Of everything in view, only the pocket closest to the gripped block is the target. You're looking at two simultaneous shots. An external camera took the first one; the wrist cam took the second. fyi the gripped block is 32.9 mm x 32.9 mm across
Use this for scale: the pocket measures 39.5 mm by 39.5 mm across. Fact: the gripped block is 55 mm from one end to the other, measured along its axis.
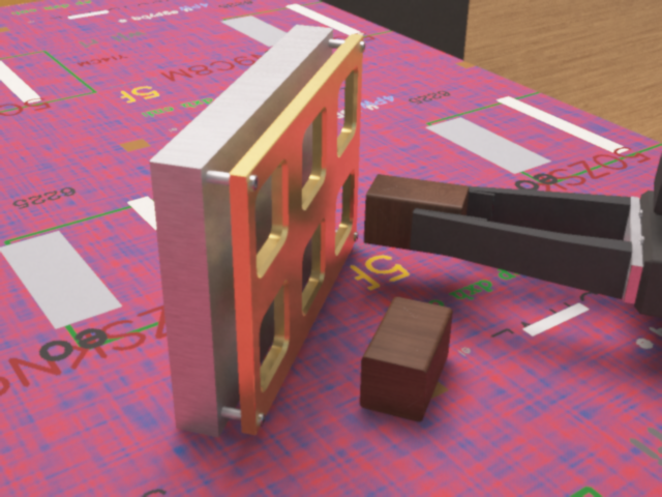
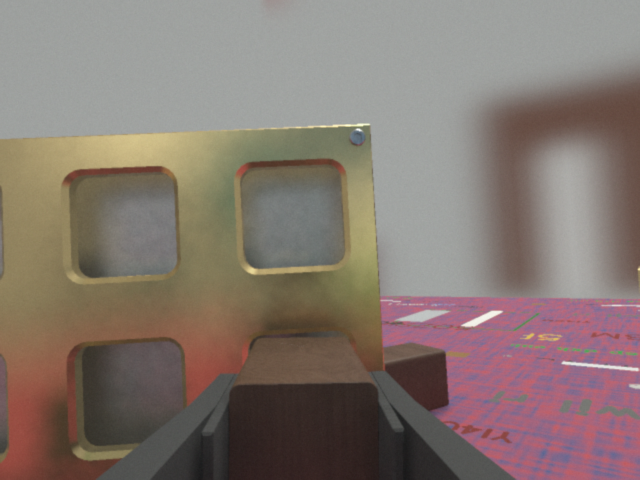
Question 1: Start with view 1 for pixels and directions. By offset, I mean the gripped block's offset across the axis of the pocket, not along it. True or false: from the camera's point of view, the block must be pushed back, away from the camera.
True

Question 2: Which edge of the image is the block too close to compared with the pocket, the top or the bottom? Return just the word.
top

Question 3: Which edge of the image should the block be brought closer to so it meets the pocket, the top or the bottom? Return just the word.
bottom

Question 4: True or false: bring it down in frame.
True
